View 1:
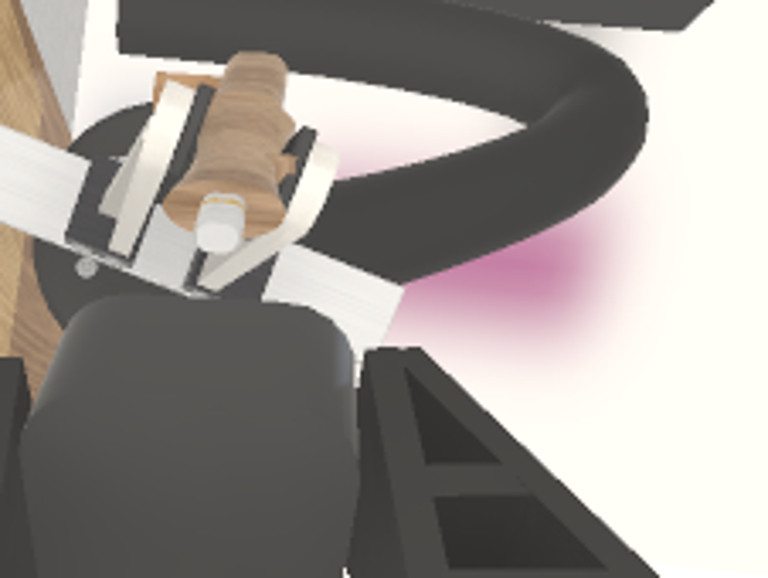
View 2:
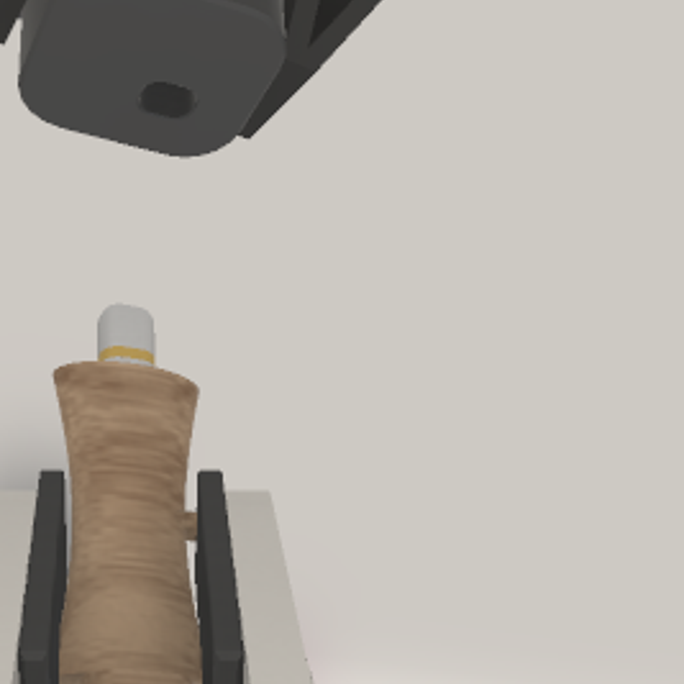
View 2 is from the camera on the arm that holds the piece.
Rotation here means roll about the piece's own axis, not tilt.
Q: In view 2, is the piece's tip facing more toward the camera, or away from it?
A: away
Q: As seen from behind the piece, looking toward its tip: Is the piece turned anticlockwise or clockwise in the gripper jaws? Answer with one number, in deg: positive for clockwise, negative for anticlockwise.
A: 18
